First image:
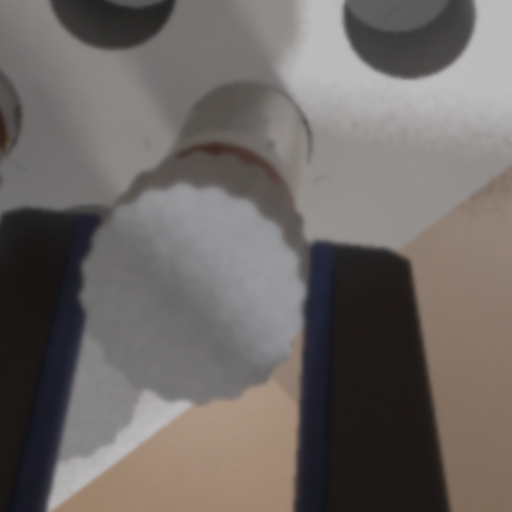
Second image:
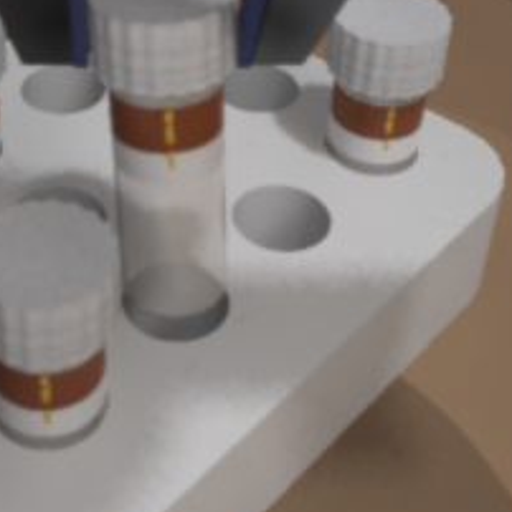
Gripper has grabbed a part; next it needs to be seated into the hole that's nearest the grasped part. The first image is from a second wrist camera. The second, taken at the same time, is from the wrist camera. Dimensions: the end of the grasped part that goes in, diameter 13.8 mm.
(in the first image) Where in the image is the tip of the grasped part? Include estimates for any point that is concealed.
[246, 142]
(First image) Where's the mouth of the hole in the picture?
[246, 142]
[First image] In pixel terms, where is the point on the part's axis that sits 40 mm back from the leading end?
[198, 276]
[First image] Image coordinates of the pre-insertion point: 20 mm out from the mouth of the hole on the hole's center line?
[237, 216]
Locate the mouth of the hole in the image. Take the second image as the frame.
[175, 300]
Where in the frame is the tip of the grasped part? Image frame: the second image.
[175, 286]
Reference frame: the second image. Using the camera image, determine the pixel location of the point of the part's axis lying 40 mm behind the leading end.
[162, 20]
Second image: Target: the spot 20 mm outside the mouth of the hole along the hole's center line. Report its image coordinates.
[179, 186]
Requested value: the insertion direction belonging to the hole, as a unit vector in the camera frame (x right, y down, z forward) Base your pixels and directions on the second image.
[0.00, 0.84, 0.54]
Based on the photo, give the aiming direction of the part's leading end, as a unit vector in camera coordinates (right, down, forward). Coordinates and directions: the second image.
[0.06, 0.88, 0.47]
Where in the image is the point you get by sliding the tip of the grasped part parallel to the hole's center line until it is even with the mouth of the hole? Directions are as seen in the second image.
[174, 296]
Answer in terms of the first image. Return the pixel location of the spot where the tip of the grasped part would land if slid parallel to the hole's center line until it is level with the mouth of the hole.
[247, 136]
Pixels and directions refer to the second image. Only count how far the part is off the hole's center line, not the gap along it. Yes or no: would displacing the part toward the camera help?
Yes
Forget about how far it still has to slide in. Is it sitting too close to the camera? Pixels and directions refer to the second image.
No
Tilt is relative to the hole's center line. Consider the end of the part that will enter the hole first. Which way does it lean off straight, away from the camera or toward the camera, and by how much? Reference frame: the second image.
Toward the camera, 5°
